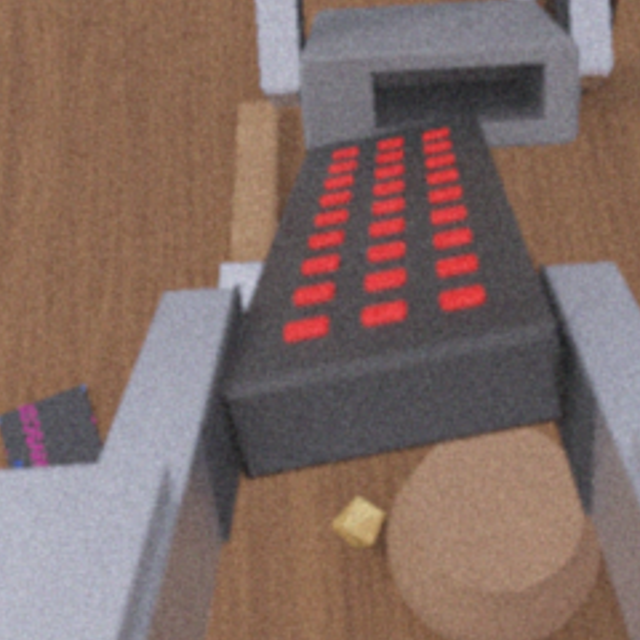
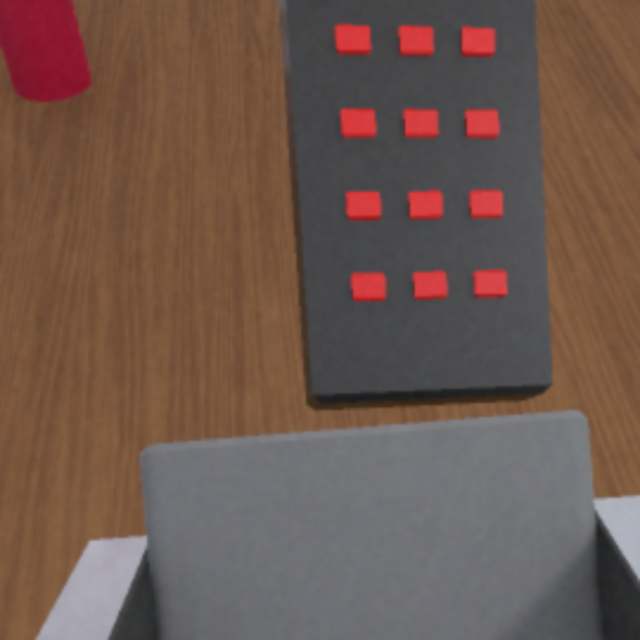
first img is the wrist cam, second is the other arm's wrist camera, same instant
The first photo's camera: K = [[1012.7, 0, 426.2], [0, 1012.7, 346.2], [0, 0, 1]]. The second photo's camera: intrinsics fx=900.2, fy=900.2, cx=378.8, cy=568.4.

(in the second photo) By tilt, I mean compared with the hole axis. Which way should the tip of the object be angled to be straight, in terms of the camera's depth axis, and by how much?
Toward the camera, 3°

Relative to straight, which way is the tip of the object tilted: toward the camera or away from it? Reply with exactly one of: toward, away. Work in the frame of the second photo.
away

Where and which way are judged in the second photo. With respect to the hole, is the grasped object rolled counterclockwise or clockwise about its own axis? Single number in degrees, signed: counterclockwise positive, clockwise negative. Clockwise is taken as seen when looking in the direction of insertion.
9

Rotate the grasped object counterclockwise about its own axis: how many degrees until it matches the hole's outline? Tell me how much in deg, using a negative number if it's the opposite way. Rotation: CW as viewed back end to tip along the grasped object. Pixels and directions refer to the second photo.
-9

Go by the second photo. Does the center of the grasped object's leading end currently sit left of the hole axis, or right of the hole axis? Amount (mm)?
right, 14.5 mm

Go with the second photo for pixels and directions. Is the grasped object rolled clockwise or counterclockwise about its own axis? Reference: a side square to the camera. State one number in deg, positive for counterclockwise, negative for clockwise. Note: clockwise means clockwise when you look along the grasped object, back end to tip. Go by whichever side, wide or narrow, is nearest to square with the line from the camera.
13

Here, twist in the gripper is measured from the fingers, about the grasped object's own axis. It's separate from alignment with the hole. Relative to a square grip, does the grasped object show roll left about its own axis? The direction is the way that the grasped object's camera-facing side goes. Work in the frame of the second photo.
no

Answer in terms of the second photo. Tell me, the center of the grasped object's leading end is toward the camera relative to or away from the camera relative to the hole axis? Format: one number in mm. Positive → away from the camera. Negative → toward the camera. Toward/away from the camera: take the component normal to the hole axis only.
11.7
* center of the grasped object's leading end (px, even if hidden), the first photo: (397, 156)
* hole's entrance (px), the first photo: (459, 96)
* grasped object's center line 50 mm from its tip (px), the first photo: (397, 218)
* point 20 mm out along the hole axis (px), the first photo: (466, 117)
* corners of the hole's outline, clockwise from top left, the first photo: (371, 72), (545, 61), (544, 119), (375, 129)
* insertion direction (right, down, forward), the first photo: [-0.05, -0.44, 0.89]
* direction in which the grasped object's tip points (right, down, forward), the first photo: [-0.02, -0.39, 0.92]
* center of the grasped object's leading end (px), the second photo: (427, 402)
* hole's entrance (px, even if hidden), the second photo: (336, 438)
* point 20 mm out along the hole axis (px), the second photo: (325, 303)
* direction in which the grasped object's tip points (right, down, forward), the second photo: [0.06, 1.00, 0.08]
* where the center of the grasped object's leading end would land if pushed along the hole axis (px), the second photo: (430, 439)
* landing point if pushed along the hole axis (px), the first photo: (397, 149)

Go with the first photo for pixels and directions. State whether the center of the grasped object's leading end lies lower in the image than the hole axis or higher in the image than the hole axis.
lower

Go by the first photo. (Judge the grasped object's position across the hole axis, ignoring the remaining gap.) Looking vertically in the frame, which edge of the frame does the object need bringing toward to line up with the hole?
The top edge
